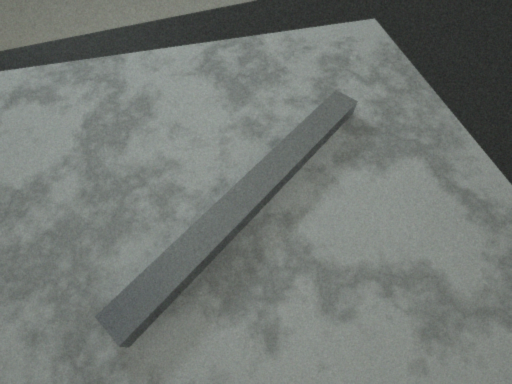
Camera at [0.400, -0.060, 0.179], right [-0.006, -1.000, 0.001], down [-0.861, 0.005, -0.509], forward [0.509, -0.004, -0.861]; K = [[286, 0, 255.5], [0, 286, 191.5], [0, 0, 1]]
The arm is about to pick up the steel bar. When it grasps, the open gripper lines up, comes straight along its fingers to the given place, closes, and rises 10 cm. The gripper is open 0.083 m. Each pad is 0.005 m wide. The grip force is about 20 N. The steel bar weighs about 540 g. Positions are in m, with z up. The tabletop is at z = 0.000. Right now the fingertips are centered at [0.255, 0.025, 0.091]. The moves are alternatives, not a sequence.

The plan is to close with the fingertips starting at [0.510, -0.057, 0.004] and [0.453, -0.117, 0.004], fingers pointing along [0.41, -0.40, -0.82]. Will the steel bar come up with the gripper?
No.

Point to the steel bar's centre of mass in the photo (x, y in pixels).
[254, 191]

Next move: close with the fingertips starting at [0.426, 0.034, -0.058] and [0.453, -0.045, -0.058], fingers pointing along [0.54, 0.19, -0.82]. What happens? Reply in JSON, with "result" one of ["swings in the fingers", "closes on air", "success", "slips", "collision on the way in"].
{"result": "collision on the way in"}

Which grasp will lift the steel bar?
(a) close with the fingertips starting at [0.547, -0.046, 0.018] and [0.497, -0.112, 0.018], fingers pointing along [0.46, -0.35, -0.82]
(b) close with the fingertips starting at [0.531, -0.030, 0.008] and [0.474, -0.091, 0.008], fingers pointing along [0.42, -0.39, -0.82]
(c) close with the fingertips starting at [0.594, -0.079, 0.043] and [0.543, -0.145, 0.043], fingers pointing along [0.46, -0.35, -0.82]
(b)

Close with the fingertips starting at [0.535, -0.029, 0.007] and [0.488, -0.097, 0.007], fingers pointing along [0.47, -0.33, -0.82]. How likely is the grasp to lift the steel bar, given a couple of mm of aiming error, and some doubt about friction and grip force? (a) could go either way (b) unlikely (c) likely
c

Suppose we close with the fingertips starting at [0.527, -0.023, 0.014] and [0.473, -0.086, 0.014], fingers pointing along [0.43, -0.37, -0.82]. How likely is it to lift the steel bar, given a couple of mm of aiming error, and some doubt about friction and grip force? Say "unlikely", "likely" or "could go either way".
could go either way
